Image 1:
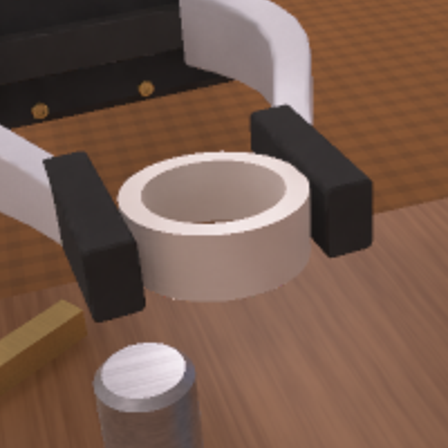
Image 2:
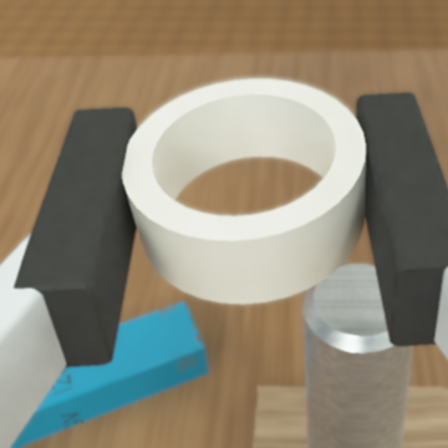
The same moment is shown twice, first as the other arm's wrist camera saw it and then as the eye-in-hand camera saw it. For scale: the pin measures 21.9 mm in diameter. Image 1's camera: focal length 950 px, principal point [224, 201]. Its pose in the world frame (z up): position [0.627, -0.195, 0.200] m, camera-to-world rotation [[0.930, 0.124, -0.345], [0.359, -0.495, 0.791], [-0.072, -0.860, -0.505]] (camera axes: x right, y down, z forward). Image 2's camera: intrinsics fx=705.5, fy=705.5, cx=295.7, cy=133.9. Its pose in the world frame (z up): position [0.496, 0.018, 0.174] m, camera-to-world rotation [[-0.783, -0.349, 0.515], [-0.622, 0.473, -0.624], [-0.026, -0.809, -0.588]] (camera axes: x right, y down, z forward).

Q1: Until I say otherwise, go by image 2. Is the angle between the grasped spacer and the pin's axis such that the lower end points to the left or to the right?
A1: right
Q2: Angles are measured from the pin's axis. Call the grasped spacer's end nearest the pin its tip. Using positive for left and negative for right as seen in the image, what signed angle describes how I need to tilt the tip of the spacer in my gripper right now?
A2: 2°
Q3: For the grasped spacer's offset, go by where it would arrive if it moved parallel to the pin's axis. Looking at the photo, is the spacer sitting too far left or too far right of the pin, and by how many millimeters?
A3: Too far left, 19 mm
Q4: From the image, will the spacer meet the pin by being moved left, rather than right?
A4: No
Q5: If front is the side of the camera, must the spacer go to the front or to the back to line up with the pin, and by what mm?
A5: To the back, 1 mm.
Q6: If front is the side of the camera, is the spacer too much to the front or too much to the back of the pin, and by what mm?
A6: Too much to the front, 1 mm.
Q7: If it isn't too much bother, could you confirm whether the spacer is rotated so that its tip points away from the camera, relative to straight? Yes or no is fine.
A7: Yes
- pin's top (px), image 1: [143, 369]
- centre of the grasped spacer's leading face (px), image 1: [217, 253]
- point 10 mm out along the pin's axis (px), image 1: [137, 332]
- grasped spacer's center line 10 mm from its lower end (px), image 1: [214, 209]
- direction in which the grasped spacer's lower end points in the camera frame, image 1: [0.06, 0.90, 0.44]
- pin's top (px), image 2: [359, 298]
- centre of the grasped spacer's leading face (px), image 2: [253, 212]
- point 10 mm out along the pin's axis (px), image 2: [361, 261]
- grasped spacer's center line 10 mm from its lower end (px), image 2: [246, 169]
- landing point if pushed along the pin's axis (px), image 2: [260, 305]
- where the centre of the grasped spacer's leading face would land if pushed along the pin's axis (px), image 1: [226, 343]
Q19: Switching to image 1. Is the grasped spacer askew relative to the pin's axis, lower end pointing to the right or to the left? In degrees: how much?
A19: left, 1°
